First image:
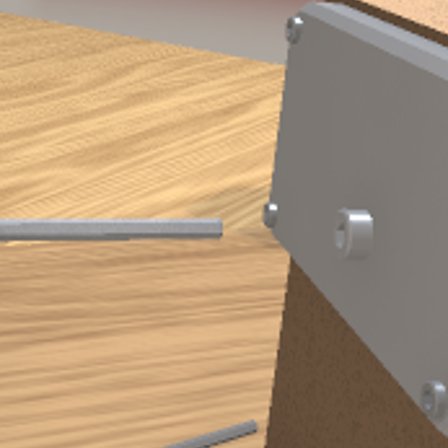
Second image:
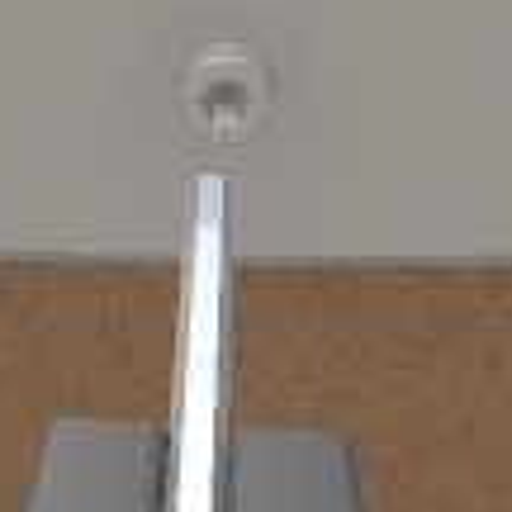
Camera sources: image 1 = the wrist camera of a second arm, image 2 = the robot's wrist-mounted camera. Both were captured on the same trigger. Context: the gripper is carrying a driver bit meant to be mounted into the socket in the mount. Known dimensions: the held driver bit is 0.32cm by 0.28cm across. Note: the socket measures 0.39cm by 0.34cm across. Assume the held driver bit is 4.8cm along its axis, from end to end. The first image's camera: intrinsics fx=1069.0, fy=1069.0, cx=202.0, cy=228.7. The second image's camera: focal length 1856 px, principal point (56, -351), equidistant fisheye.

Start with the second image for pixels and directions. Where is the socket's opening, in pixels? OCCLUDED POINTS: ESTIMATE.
(225, 103)
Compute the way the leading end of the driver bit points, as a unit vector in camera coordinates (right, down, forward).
[0.10, -0.14, 0.99]
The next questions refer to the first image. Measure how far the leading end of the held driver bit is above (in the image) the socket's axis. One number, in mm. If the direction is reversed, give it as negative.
1
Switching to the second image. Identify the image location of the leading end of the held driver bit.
(210, 192)
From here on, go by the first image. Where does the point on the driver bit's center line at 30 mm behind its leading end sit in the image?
(19, 230)
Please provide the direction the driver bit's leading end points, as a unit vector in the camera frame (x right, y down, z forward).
[0.97, -0.01, 0.24]
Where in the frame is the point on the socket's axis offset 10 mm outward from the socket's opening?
(278, 233)
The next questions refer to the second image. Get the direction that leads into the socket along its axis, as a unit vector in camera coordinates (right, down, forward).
[0.10, -0.11, 0.99]
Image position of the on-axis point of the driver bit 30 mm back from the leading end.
(199, 414)
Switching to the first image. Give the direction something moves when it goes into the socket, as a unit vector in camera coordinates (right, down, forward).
[0.97, 0.02, 0.25]
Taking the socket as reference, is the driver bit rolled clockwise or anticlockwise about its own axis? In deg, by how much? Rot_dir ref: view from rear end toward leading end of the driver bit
Unclear from this view: probably between 27° clockwise and 3° anticlockwise. A closer look or another angle would help.
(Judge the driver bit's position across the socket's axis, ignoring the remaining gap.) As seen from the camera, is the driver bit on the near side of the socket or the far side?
far
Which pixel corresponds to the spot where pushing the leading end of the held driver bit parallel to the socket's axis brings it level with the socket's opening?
(338, 230)
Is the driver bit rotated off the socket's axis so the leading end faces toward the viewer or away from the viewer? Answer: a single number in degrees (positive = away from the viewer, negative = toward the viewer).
0
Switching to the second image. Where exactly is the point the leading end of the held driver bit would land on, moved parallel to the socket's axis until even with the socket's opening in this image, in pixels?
(215, 99)
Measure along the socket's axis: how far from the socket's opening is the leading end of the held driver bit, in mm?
19 mm
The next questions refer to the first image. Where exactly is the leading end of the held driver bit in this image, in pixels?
(220, 228)
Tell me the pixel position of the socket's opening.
(339, 234)
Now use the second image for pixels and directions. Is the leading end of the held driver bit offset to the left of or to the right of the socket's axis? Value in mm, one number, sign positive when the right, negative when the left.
-1
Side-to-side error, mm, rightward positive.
-1 mm
